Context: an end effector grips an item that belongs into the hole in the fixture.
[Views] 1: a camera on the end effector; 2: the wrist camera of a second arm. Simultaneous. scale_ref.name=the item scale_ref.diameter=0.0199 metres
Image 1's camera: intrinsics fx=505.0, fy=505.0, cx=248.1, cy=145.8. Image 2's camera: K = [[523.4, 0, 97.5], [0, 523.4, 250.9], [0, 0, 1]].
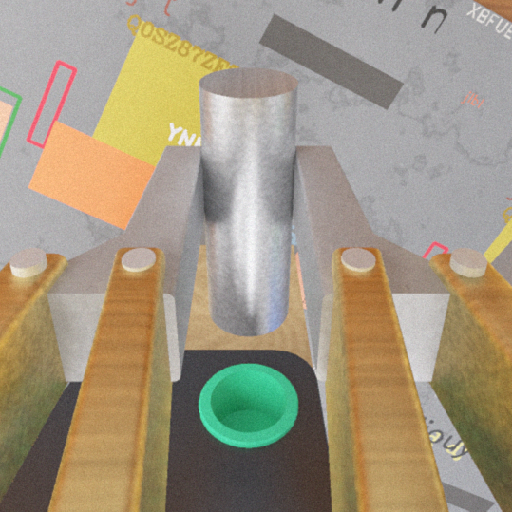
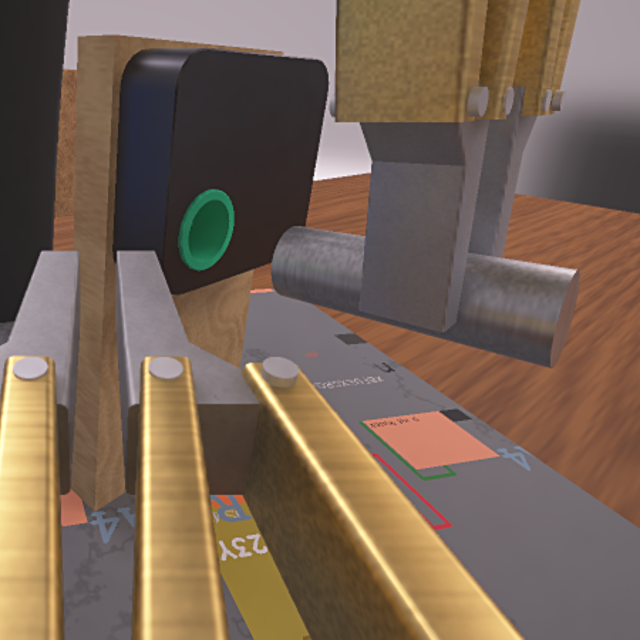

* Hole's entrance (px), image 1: (248, 399)
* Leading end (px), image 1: (248, 306)
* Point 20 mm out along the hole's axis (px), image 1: (248, 338)
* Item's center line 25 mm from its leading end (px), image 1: (248, 221)
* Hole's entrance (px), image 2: (209, 231)
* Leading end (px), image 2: (291, 261)
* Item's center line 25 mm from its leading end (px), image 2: (386, 281)
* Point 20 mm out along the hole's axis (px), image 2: (265, 247)
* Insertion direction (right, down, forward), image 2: [-0.65, -0.27, 0.71]
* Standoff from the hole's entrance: 28.5 mm
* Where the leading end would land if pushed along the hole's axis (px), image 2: (209, 236)
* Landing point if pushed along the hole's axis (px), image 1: (248, 394)

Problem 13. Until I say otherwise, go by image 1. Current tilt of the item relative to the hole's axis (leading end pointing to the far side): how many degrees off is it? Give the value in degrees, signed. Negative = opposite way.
5

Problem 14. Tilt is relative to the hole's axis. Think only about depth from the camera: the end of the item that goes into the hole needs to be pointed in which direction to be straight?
Toward the camera

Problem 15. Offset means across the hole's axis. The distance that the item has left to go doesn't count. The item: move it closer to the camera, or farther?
Closer

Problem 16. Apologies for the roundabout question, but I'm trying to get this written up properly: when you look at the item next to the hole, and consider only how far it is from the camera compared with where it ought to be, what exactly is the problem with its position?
It's too far from the camera

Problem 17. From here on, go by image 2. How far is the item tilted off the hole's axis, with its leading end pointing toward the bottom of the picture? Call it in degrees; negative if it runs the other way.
5

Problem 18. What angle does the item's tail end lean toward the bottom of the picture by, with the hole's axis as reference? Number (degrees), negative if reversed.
-5

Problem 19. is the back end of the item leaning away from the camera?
no
